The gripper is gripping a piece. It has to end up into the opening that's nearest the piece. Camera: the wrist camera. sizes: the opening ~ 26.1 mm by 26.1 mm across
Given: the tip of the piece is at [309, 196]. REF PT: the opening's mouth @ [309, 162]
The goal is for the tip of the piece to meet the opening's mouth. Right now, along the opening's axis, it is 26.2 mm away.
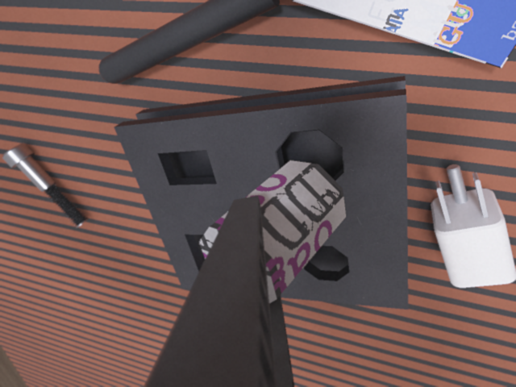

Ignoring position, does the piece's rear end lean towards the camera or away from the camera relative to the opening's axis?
Away

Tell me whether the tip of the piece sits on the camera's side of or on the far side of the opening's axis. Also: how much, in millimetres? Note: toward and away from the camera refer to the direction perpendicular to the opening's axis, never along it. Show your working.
Leading end at [309, 196], opening at [309, 162]
Gap along the axis ≈ 26.2 mm
Pushed straight in, it lands at [322, 160]
Its miss has a component of 6.0 px towards the camera
Scale that way ≈ 2.23 px/mm
Offset = 6.0 / 2.23 = 2.7 mm
Answer: Camera's side, 2.7 mm

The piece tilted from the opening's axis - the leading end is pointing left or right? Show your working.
Leading end at [309, 196]
20 mm back along its center line: [275, 230]
If it were straight, that would be at [296, 232]
The difference has a component of 20.7 px left
At about 3.39 px/mm, that's 20.7 / 3.39 = 6.1 mm
Its rear end leans asin(6.1 / 20) = 18° that way, so its leading end points right
Answer: Right
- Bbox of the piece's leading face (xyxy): [277, 161, 345, 228]
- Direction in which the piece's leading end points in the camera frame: [0.61, -0.51, 0.61]
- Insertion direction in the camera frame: [0.31, -0.52, 0.80]
